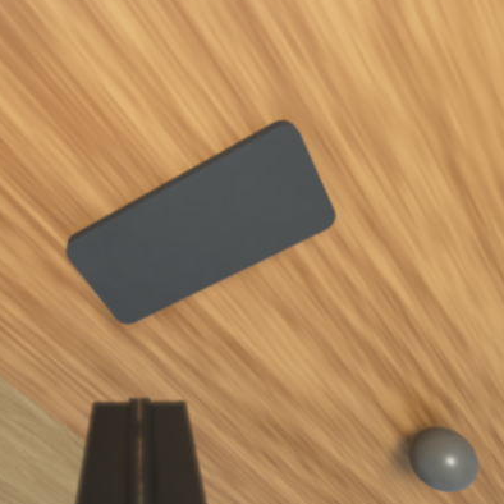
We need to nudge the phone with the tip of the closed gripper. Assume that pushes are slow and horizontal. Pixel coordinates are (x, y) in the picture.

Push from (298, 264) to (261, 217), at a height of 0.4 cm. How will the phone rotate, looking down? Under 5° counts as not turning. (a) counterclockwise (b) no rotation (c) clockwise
a
